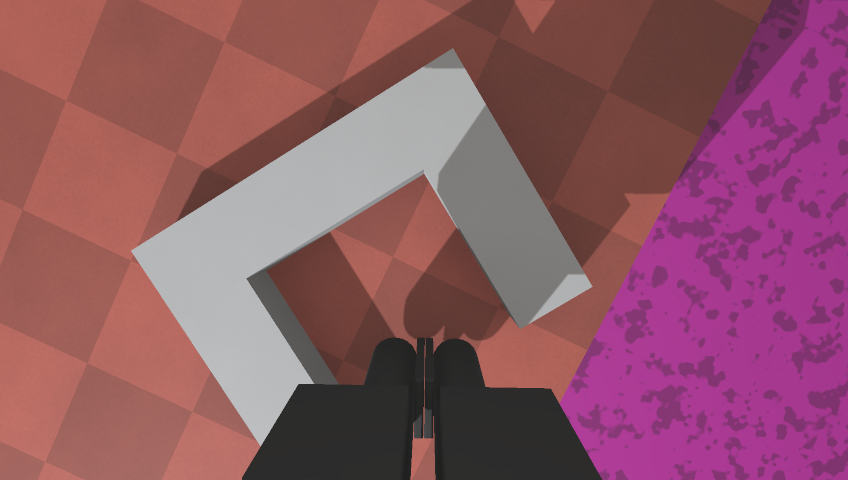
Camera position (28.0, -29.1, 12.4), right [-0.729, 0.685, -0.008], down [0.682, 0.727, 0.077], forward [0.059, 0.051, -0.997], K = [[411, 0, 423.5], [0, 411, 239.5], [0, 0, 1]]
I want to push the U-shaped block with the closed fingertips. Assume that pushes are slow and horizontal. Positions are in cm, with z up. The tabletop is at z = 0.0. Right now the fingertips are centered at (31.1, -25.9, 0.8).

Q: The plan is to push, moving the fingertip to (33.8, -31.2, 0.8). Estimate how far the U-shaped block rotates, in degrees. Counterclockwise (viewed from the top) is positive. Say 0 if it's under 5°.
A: -28
